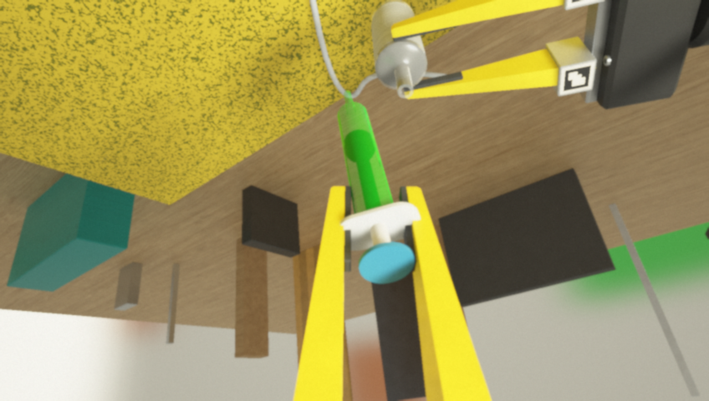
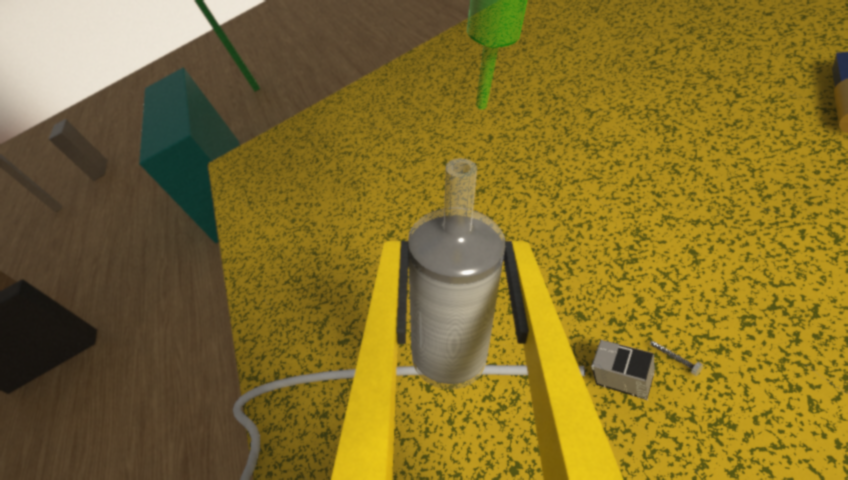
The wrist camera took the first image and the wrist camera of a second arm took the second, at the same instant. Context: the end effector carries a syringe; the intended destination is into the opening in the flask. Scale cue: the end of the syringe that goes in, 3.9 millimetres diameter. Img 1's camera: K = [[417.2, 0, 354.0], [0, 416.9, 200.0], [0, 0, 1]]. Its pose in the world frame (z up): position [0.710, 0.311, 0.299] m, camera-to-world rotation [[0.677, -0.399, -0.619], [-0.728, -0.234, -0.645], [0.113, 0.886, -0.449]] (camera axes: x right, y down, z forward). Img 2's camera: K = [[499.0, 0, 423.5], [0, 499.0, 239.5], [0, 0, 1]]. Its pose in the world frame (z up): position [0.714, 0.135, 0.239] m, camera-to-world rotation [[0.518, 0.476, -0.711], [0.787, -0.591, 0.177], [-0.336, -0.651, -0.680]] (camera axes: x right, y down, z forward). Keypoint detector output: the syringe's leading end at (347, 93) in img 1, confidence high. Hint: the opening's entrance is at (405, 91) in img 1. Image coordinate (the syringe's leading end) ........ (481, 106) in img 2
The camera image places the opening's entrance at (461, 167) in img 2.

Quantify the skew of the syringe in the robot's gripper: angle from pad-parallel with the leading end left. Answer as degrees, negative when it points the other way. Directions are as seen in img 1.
+6

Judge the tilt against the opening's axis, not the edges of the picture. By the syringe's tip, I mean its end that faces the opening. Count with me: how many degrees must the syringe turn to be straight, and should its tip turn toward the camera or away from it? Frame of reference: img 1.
4 degrees, toward the camera.

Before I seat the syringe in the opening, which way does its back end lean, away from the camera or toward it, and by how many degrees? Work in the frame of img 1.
Toward the camera, by 4 degrees.

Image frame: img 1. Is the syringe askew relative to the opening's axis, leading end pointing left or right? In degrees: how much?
7° left

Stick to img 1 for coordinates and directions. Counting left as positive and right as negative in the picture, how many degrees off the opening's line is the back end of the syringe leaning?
-7°

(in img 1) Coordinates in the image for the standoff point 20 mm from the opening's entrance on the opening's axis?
(409, 114)

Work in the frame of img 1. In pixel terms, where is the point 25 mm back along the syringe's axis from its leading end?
(352, 118)

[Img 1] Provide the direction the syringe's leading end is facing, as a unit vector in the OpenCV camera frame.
[-0.12, -0.64, 0.76]

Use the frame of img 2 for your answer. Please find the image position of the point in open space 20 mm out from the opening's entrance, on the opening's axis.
(466, 93)

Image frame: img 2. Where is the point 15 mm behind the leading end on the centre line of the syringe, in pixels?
(488, 58)

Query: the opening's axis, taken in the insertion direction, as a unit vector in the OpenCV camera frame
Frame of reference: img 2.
[0.00, 0.71, 0.71]

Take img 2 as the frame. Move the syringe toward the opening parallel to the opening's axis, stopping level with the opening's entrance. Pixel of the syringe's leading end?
(480, 109)

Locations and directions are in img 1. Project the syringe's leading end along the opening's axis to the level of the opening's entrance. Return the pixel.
(347, 92)

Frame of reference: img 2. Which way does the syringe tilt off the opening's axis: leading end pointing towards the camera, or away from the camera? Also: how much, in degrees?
7° away
